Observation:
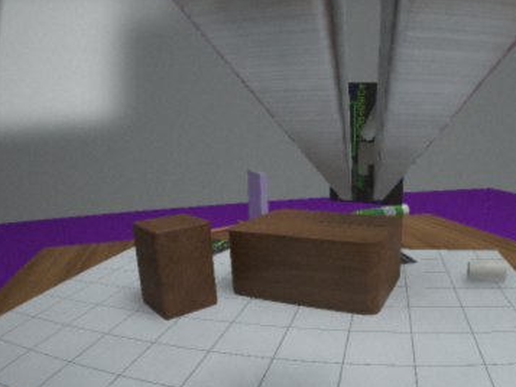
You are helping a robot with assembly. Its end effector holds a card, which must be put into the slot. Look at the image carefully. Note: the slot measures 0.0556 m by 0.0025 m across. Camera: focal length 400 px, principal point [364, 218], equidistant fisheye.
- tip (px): [365, 203]
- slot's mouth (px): [349, 223]
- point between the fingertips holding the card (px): [366, 138]
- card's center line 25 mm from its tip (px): [366, 168]
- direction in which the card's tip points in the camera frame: [-0.02, 0.98, 0.22]
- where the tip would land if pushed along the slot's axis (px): [365, 224]
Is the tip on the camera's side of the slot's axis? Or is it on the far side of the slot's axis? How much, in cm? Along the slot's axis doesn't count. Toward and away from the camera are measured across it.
Hard to tell from this view: somewhere between 1.8 cm to the camera's side and 0.2 cm to the far side. I'd look again from closer, or from another side.
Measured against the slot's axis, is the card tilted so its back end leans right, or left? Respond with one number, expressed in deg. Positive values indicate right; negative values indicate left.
1
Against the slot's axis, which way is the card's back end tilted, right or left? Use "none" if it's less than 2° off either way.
none
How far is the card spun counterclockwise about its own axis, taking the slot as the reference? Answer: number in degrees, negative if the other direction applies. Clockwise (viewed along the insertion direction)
0
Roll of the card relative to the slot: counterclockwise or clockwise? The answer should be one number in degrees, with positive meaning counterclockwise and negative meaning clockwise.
0
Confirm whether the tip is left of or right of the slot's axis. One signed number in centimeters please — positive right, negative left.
1.2
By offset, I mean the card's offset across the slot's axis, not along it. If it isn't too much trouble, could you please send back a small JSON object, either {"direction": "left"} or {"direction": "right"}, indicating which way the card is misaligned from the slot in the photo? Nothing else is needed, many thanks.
{"direction": "right"}
